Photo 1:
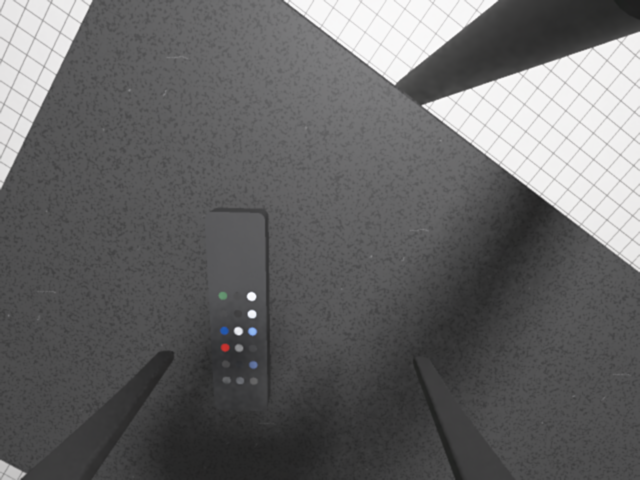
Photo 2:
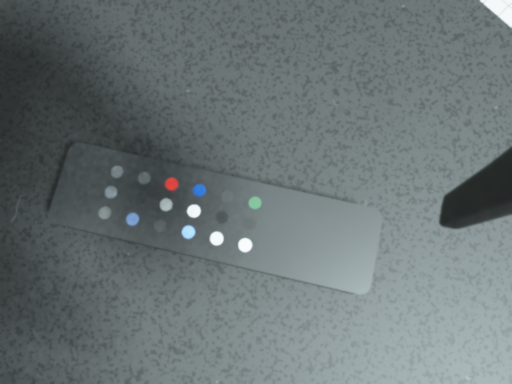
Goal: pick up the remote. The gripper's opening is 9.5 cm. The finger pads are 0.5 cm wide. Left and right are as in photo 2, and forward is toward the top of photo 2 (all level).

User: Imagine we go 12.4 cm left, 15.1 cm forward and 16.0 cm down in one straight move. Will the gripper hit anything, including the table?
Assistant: No.
